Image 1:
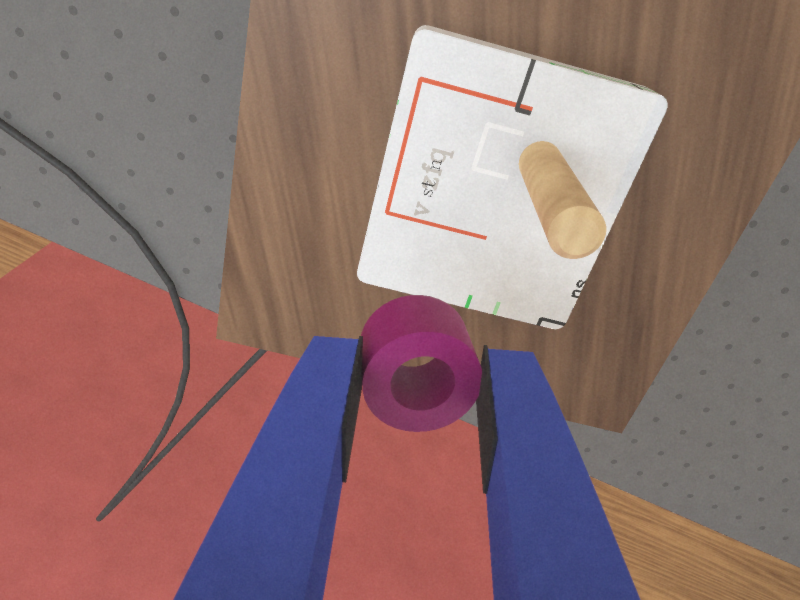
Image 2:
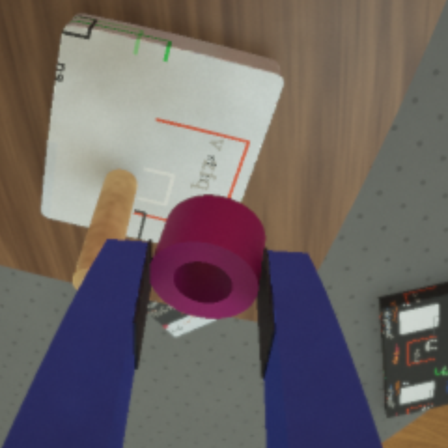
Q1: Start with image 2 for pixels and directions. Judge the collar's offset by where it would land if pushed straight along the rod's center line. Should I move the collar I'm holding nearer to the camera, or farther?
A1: I should move it farther.
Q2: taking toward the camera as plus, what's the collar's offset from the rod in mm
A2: +24.5 mm
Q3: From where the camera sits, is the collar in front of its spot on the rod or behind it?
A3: in front
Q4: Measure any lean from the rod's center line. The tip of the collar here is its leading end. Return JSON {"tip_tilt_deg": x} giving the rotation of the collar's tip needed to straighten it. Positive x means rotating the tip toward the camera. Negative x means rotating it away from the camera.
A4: {"tip_tilt_deg": -4.5}
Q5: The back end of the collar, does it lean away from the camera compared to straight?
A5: Yes
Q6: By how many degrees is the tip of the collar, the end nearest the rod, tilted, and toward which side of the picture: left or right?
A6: 8.0° to the right
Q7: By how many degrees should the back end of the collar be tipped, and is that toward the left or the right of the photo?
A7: 8.0°, toward the right.
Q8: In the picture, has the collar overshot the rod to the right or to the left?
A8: It has overshot to the right.
